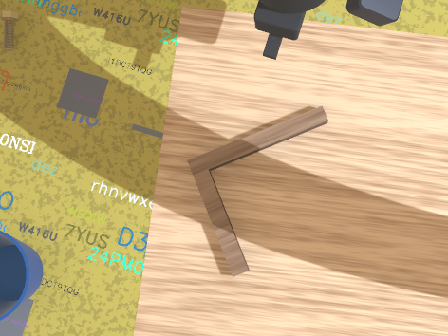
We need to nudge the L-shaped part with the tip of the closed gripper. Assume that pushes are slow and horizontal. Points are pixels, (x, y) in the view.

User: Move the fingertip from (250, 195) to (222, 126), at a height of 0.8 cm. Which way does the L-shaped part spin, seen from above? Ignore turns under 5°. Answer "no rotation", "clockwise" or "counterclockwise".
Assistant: no rotation
